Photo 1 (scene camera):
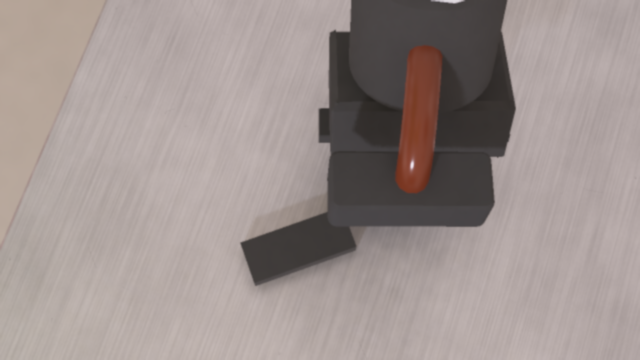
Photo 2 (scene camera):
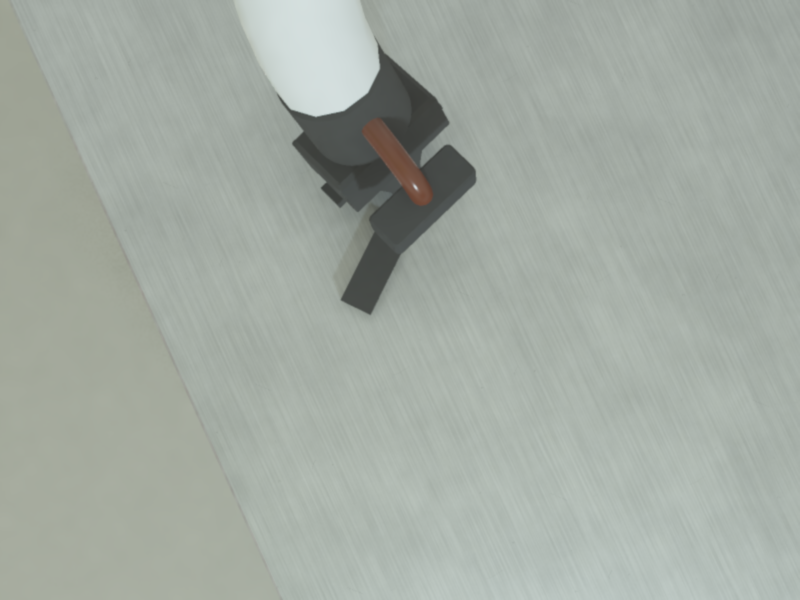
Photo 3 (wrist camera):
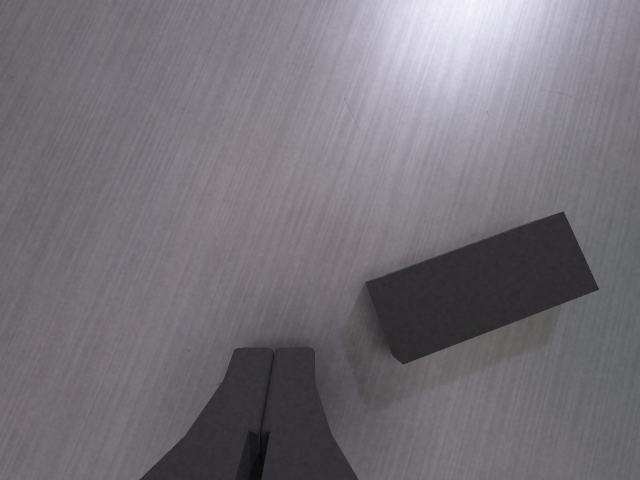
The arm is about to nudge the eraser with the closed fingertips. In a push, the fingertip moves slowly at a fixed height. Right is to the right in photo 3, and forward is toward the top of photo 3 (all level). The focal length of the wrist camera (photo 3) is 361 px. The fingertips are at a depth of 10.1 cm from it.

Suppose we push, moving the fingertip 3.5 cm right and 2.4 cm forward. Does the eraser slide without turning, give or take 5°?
No.
